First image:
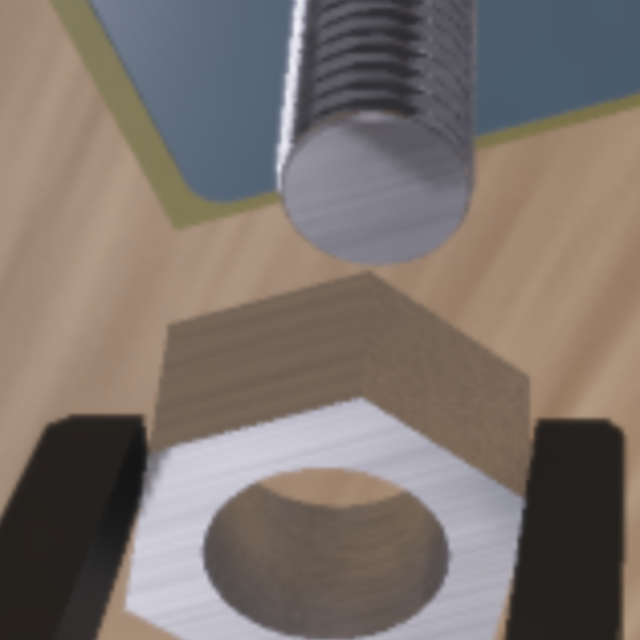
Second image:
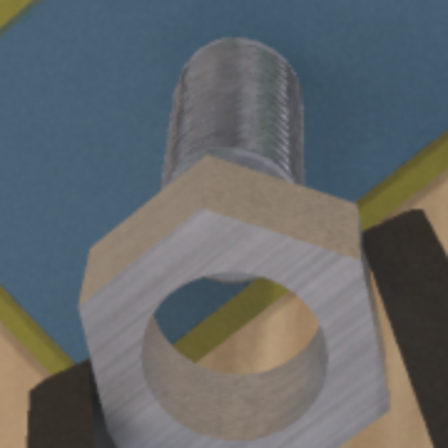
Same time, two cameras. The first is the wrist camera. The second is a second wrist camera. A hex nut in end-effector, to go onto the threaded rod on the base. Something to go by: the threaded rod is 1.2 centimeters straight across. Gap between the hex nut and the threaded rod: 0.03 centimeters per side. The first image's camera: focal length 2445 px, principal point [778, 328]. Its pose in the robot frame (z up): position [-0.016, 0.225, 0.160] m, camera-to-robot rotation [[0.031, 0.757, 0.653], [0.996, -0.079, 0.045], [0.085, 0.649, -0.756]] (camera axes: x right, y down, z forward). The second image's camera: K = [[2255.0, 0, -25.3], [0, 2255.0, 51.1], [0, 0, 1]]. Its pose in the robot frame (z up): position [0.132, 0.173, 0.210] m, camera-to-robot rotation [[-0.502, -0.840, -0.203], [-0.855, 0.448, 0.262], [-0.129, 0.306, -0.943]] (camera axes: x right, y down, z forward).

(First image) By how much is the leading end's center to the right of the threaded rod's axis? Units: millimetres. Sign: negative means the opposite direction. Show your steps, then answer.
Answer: Leading end at [336, 423], threaded rod at [375, 194]
Gap along the axis ≈ 18.9 mm
Pushed straight on, it lands at [352, 210]
Its miss has a component of 22.1 px left
Scale that way ≈ 16.78 px/mm
Offset = 22.1 / 16.78 = 1.3 mm
Final answer: -1.3

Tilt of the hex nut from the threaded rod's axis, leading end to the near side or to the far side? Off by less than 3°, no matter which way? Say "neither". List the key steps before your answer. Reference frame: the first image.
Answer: If it were straight, the hex nut would be seen about 43° from end-on
It's seen about 42° from end-on
Its rear end leans 43 - 42 = 1° to the near side, so its leading end points to the far side
Final answer: neither

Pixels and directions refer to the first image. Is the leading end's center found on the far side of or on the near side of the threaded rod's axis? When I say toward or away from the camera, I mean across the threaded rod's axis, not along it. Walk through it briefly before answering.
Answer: The first image: leading end at [336, 423], threaded rod at [375, 194]
The second image: leading end at [237, 295], threaded rod at [231, 218]
Let g be the gap along the axis, d the offset away from the first image's camera, and s the offset to the right in the first image
s ≈ -1.3 mm
In the first image it looks 12.5 mm out along the axis: 0.61 g + 0.79 d + 0.01 s = 12.5
In the second image it looks 5.5 mm out along the axis: 0.37 g - 0.87 d + 0.32 s = 5.5
Solving: g = 18.9 mm, d = 1.2 mm
Final answer: far side
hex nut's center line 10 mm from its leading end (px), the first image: [327, 554]
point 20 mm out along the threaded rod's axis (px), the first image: [360, 420]
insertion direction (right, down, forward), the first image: [-0.09, -0.65, 0.76]
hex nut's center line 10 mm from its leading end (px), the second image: [234, 356]
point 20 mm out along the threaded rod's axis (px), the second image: [225, 322]
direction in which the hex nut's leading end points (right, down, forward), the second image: [0.13, -0.31, 0.94]
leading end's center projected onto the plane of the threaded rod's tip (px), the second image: [241, 198]

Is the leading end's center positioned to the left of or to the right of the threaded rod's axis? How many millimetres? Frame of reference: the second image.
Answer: right, 0.8 mm

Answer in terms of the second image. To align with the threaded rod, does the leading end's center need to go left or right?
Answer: left
